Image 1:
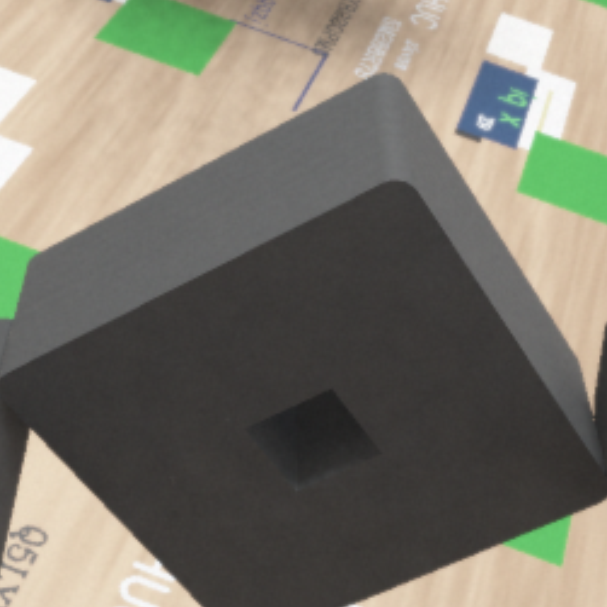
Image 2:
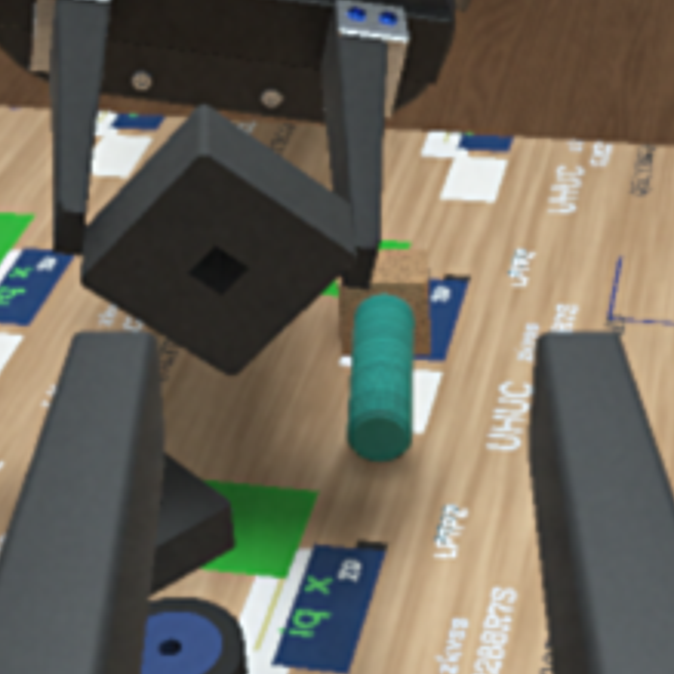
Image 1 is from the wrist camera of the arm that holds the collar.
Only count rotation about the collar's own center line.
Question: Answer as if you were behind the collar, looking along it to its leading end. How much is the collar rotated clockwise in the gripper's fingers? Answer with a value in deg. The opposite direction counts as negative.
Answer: -31
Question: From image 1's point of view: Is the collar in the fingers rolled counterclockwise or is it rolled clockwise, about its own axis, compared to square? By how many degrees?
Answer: 31° counterclockwise
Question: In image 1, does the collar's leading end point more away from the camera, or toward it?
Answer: away
